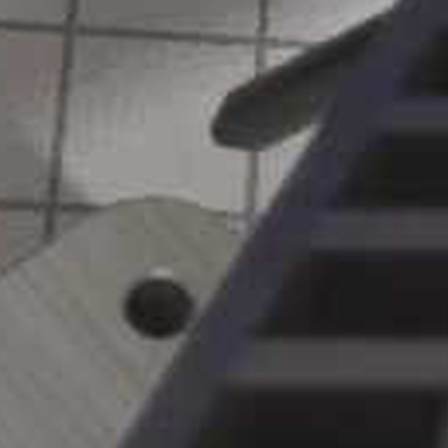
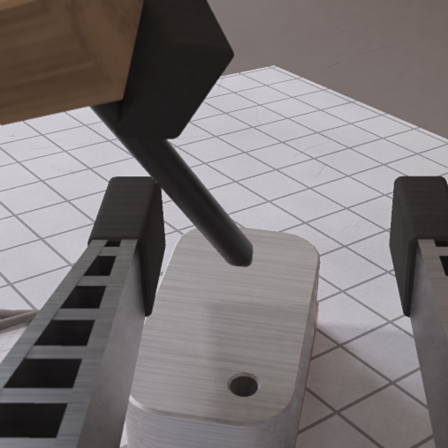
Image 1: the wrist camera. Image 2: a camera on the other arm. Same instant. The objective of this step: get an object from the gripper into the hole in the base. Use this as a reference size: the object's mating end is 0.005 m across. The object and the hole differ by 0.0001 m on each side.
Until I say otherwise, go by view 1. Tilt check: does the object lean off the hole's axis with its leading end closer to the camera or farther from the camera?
Closer
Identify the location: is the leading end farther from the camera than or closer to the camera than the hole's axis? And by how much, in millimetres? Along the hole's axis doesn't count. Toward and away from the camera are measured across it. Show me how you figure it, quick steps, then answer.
View 1: leading end at [221, 133], hole at [160, 304]
View 2: leading end at [246, 261], hole at [243, 384]
Let g be the gap along the axis, d the offset away from view 1's camera, and s the offset to the right in view 1
s ≈ 0.2 mm
In view 1 it looks 12.7 mm out along the axis: 0.42 g + 0.91 d = 12.7
In view 2 it looks 19.9 mm out along the axis: 0.69 g - 0.65 d - 0.31 s = 19.9
Solving: g = 29.3 mm, d = 0.4 mm
Answer: Farther, 0.4 mm
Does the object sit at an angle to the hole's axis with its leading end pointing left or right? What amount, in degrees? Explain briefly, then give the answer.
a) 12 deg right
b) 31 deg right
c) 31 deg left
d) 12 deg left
Leading end at [221, 133]
10 mm back along its center line: [316, 85]
If it were straight, that would be at [244, 67]
The difference has a component of 74.6 px right
At about 14.62 px/mm, that's 74.6 / 14.62 = 5.1 mm
Its rear end leans asin(5.1 / 10) = 31° that way, so its leading end points left
Answer: c
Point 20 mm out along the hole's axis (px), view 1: [197, 196]
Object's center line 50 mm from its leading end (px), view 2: [77, 61]
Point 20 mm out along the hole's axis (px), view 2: [245, 302]
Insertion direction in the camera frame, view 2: [-0.03, 0.80, 0.60]
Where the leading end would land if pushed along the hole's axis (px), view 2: [243, 386]
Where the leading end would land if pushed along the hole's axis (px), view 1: [165, 299]
